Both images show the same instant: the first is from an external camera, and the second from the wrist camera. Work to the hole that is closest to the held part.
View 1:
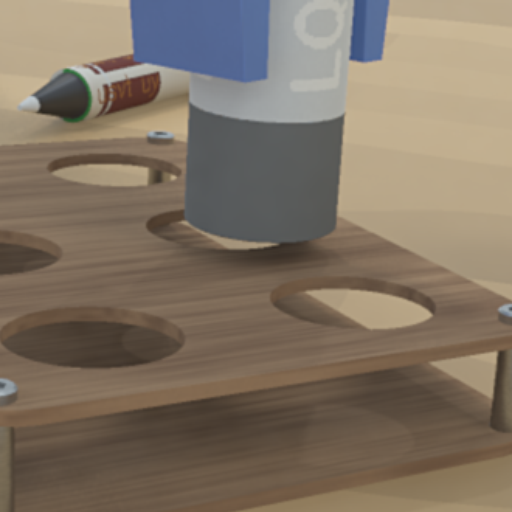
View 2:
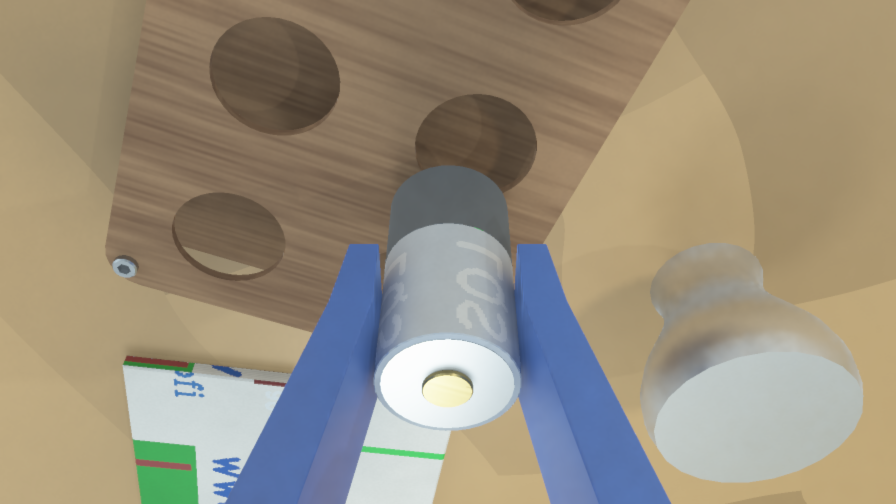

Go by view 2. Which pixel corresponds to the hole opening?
(475, 149)

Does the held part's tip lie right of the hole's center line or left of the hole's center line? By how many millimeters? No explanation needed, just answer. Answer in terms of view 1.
right, 7 mm

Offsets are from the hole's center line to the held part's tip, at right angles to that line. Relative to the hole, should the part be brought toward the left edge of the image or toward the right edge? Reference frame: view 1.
It should be brought toward the left edge.

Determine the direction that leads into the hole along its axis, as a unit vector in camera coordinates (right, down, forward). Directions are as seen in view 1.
[-0.08, 0.93, 0.36]

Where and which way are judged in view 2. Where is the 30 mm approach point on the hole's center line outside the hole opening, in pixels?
(479, 233)

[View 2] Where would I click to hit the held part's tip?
(449, 213)

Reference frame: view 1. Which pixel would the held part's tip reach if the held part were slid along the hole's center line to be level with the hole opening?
(259, 250)

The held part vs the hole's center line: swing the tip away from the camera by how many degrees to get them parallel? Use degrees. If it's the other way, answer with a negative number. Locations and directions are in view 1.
-1

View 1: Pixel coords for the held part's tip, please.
(260, 221)

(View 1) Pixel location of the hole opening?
(220, 227)

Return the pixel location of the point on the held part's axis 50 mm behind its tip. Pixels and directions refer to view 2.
(447, 386)

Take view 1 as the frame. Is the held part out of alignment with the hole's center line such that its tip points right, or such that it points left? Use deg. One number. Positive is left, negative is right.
1

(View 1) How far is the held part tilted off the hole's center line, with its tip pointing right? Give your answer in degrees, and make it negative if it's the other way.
-1

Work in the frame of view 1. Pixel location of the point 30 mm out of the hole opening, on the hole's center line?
(226, 60)

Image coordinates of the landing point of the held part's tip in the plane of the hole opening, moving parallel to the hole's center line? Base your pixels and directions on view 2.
(449, 199)

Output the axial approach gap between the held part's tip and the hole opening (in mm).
5 mm

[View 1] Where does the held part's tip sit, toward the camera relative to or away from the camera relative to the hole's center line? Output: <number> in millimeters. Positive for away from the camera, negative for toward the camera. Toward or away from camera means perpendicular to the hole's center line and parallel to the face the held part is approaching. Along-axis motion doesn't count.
-13

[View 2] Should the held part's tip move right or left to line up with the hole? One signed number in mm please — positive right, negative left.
6

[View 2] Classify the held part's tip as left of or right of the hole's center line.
left
